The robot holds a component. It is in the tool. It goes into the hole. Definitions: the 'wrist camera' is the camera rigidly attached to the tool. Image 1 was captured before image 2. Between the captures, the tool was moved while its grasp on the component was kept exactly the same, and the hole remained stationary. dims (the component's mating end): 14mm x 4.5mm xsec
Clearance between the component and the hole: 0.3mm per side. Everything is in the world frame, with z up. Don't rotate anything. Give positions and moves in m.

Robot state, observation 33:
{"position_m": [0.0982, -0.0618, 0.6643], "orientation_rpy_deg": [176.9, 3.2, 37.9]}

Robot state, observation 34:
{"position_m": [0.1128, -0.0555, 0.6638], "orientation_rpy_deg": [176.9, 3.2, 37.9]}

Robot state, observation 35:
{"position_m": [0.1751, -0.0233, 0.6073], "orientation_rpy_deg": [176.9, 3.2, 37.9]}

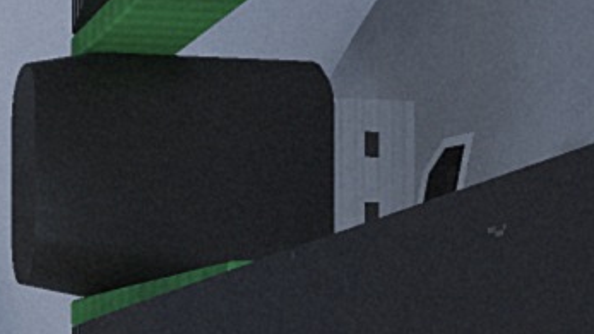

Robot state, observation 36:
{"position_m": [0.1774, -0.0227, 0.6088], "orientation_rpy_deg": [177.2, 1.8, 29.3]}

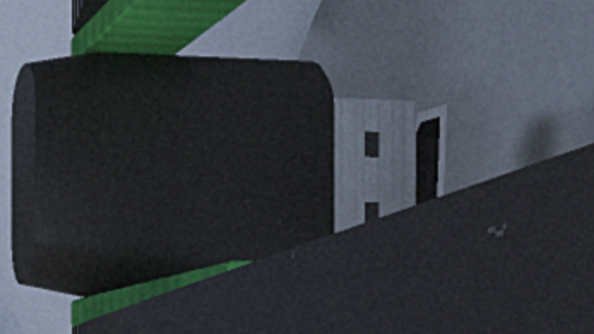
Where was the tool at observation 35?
[0.1751, -0.0233, 0.6073]

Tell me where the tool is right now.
[0.1774, -0.0227, 0.6088]

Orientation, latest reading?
[177.2, 1.8, 29.3]

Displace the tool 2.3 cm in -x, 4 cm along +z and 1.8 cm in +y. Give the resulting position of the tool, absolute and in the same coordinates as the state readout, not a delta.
[0.1544, -0.0047, 0.6488]
